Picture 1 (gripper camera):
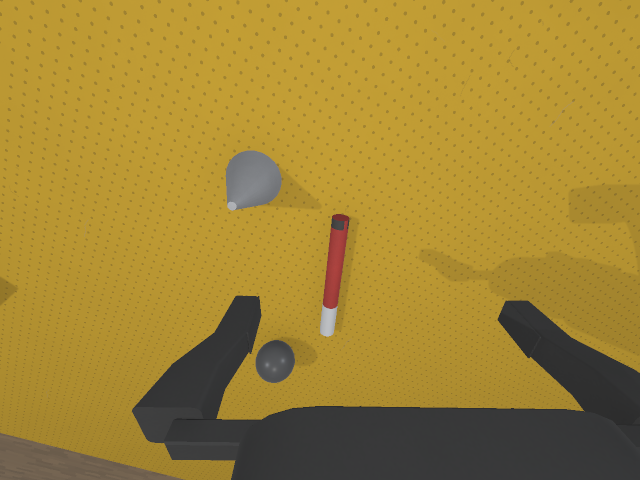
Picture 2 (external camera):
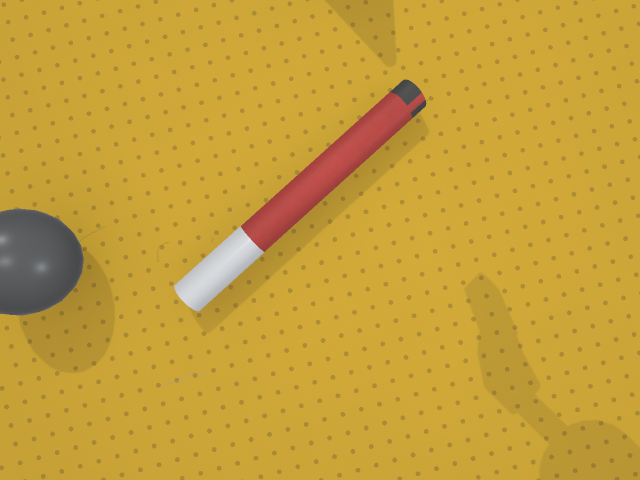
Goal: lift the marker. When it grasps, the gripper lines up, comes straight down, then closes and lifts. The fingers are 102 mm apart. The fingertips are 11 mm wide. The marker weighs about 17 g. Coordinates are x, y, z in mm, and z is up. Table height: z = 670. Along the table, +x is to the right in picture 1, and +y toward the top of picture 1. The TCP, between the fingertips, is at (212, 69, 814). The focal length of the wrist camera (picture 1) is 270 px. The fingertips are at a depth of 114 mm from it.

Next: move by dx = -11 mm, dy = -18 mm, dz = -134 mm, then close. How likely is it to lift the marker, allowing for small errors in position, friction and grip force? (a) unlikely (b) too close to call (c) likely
b
